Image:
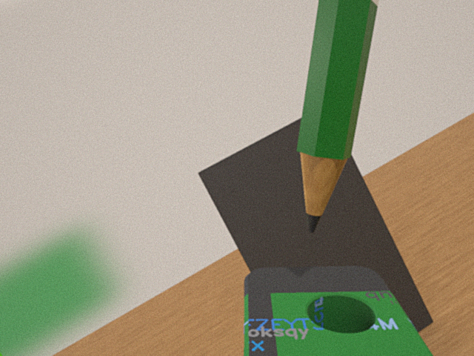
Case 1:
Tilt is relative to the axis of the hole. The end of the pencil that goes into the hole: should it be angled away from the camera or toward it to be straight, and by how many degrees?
Away from the camera, 3°
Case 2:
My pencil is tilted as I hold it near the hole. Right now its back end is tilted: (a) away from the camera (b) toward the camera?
a
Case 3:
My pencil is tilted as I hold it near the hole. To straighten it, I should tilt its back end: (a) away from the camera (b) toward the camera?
b
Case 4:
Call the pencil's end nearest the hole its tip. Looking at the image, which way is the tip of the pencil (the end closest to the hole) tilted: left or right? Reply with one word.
left
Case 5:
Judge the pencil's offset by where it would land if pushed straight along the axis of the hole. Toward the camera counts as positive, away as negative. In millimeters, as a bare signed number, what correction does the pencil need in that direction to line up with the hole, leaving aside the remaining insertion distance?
5.2
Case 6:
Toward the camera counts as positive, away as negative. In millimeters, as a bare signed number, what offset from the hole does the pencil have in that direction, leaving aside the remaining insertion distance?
-5.2
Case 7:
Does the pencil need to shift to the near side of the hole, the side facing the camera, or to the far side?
near
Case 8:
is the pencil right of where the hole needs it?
no
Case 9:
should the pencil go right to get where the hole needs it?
yes
